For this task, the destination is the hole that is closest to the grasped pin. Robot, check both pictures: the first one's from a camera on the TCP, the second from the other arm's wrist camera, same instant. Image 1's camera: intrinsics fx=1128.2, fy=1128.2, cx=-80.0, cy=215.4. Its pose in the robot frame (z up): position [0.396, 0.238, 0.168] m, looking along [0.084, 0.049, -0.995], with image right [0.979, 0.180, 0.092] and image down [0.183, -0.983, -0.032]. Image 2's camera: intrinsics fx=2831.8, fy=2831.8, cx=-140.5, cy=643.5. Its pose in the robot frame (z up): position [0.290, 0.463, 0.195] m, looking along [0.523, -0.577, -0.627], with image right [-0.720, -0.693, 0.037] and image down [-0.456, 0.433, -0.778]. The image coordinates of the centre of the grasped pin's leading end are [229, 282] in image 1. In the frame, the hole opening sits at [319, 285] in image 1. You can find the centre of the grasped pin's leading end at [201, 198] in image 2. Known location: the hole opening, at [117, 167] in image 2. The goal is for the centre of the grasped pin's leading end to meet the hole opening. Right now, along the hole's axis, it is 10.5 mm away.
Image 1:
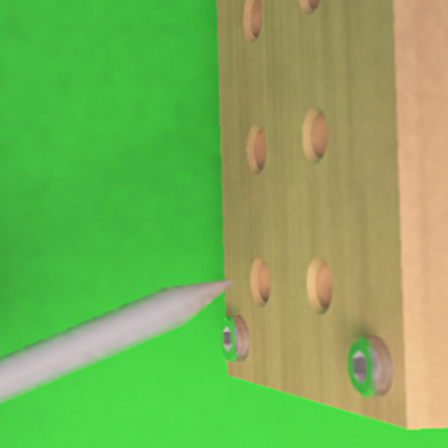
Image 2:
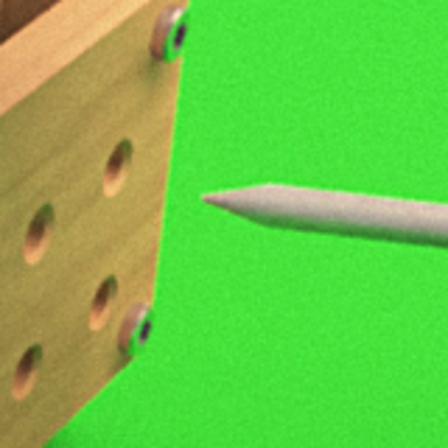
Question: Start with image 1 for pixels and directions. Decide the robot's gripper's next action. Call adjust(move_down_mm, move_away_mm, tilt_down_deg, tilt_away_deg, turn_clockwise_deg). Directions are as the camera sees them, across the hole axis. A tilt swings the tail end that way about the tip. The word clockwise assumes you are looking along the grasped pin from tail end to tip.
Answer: adjust(0.6, 0.1, -21, 0, 0)
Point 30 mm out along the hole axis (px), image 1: [60, 291]
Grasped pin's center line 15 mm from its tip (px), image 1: [110, 333]
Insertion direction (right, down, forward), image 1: [1.00, -0.02, 0.09]
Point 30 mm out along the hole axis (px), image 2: [371, 252]
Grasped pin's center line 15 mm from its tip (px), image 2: [343, 215]
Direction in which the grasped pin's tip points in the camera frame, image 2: [-0.98, -0.14, 0.14]
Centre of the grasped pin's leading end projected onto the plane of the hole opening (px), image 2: [115, 169]
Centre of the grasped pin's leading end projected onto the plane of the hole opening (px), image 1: [319, 280]
